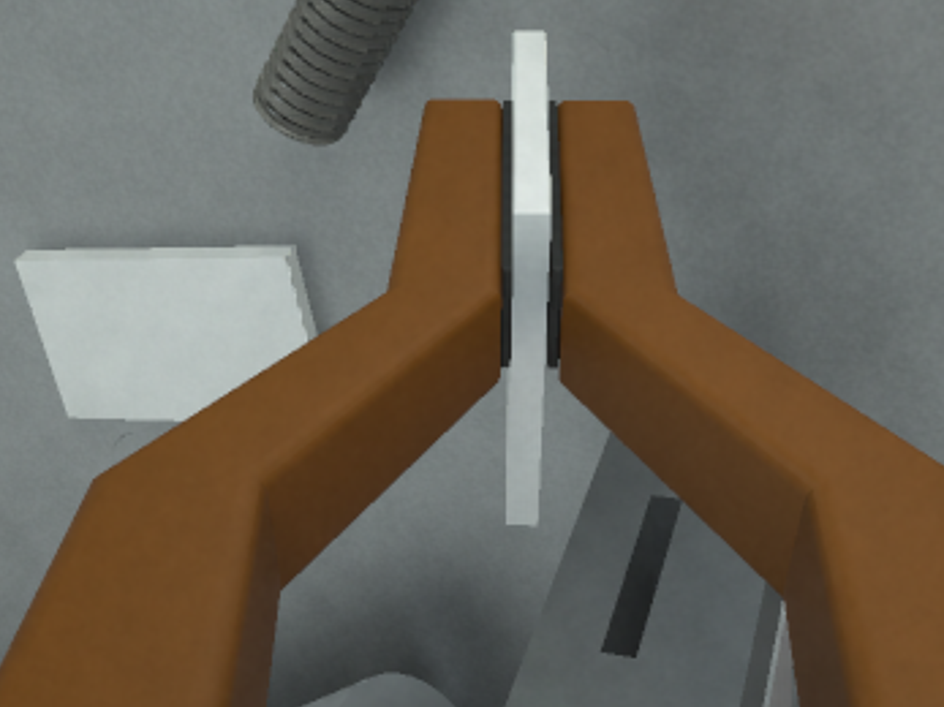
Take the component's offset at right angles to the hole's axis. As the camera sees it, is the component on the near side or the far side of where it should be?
the far side

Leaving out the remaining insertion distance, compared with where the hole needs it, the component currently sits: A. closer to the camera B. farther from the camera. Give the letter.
B

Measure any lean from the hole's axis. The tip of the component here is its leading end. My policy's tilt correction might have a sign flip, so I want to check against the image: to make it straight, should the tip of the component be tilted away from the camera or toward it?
The tip should be tilted toward the camera.

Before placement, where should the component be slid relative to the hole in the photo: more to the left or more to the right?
It should be slid more to the right.

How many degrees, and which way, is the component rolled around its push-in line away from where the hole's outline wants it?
16° counterclockwise.

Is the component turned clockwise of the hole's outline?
No.

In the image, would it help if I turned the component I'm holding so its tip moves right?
Yes

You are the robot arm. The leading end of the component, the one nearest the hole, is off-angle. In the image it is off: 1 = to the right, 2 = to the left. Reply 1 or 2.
2
